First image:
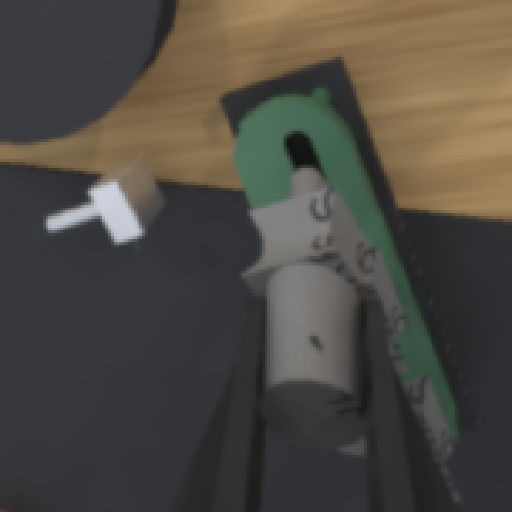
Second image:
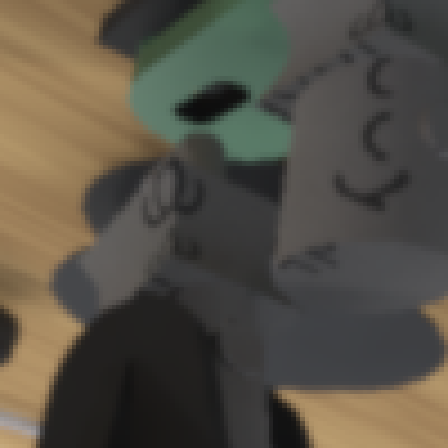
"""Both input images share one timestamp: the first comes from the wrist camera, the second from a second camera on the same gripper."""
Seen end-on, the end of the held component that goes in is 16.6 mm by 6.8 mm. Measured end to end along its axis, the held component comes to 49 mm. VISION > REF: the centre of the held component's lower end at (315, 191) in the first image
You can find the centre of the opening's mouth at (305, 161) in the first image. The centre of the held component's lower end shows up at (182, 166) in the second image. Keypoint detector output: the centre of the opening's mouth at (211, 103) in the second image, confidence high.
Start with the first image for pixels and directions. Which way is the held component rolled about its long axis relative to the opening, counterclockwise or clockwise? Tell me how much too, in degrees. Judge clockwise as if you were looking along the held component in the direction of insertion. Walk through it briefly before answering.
Across its leading end, its midline runs from (302, 195) to (328, 187)
Matched to the opening, that would run from (302, 194) to (328, 187)
So it's rolled about 2° counterclockwise
=> counterclockwise, 2°
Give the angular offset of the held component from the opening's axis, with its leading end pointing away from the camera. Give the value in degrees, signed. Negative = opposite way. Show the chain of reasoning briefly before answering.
Leading end at (315, 191)
30 mm back along its center line: (314, 310)
If it were straight, that would be at (291, 270)
The difference has a component of 36.7 px farther from the camera
At about 4.6 px/mm, that's 36.7 / 4.6 = 8.0 mm
Its back end leans asin(8.0 / 30) = 15° that way, so its leading end points closer to the camera
=> -15
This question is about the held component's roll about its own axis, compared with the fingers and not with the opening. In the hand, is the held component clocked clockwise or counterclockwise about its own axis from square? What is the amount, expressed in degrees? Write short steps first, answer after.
Across its leading end, its midline runs from (302, 195) to (328, 187)
Square in the fingers, that would run from (301, 191) to (329, 191)
So it's rolled about 24° counterclockwise
=> counterclockwise, 24°
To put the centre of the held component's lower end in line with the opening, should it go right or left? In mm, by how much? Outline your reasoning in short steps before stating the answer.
Leading end at (315, 191), opening at (305, 161)
Gap along the axis ≈ 13.3 mm
Pushed straight in, it lands at (322, 165)
Its miss has a component of 18.4 px right
Scale that way ≈ 4.03 px/mm
Offset = 18.4 / 4.03 = 4.6 mm
=> left, 4.6 mm
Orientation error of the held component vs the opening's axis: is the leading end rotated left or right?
left
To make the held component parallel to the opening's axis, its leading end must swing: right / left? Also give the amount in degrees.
right, 13°
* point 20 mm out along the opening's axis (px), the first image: (290, 201)
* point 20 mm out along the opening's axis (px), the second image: (188, 224)
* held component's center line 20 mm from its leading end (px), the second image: (182, 284)
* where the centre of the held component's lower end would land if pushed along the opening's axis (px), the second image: (199, 88)
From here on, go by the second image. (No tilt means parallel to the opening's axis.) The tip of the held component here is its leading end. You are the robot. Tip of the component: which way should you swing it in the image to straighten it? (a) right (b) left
a
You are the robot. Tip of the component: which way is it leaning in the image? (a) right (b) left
b
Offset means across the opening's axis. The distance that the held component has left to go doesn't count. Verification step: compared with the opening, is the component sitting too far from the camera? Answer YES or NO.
NO
